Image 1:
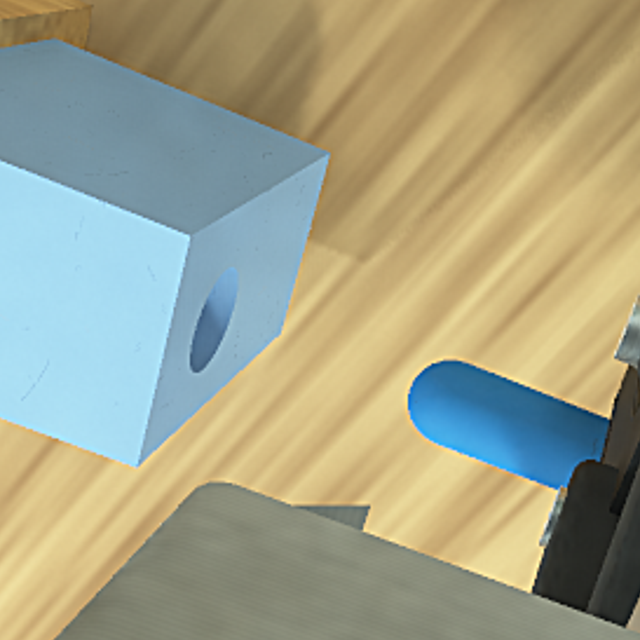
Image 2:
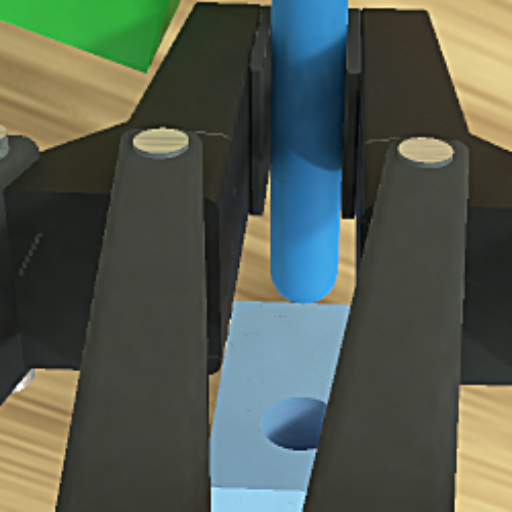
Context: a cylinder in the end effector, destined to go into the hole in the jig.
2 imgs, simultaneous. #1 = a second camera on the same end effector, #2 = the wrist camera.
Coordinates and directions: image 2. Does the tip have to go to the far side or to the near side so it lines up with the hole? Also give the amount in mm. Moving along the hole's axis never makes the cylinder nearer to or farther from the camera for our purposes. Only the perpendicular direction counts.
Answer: near side, 2 mm
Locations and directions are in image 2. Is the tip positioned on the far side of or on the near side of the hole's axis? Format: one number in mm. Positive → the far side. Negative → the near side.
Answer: 2
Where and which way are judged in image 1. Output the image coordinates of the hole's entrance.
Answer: x=214, y=320
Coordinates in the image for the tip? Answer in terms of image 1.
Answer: x=411, y=387
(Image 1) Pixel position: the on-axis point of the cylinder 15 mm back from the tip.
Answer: x=553, y=443
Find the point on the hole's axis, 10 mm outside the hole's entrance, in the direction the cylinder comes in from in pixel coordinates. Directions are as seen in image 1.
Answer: x=316, y=360
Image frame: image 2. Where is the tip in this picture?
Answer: x=303, y=297
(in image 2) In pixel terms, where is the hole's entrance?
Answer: x=300, y=422
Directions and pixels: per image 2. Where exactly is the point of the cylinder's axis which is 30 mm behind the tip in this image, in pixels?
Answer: x=308, y=84
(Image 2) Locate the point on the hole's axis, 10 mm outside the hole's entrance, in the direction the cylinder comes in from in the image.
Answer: x=301, y=363
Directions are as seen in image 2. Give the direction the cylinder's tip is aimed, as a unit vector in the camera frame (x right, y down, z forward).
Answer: [-0.03, 0.89, 0.45]
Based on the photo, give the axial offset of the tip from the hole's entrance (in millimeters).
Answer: 19 mm
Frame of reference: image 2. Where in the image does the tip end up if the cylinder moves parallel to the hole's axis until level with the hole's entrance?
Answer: x=301, y=412
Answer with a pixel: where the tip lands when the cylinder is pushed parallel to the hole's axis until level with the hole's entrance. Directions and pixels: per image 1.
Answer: x=222, y=314
